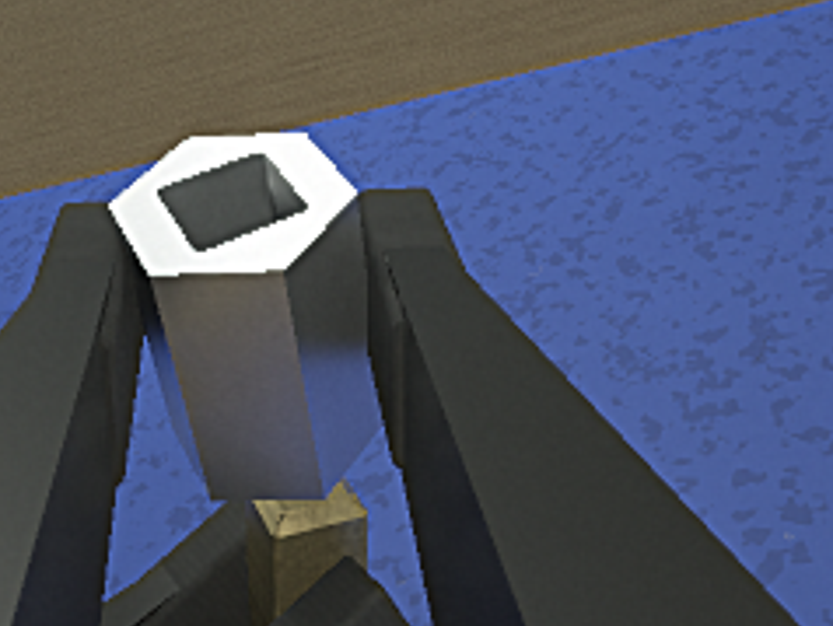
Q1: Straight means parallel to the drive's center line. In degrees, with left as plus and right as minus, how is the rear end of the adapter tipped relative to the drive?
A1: +7°
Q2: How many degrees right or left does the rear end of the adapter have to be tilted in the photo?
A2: 7° right.
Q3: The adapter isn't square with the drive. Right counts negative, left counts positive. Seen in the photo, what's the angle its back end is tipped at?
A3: 7°
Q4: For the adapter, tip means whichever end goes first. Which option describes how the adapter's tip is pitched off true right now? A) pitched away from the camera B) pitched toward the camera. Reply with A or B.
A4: A
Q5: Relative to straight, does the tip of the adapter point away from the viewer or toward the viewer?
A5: away
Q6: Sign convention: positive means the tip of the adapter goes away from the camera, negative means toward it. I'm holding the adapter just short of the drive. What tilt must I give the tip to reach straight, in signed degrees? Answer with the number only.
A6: -15
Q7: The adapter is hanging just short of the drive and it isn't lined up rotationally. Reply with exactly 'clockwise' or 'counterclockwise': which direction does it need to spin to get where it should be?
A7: clockwise
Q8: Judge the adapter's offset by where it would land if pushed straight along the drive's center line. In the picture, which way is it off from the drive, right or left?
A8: left
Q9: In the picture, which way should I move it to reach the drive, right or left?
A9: right
